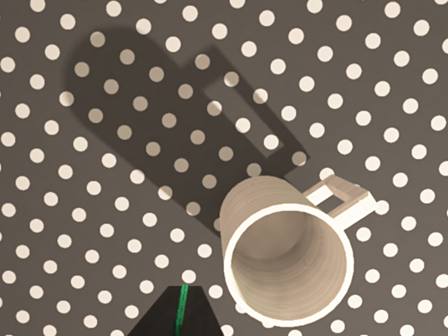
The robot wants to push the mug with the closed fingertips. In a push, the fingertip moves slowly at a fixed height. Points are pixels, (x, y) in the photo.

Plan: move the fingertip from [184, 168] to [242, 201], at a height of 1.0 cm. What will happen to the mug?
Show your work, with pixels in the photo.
In the photo, it goes mostly right.
The center of mass is at [279, 230]. Projected to the push's height, it's at [271, 218].
The push's line passes through the center of mass.
Pushing right, through the center of mass, slides it with almost no turn.
Answer: It slides along with almost no turn.
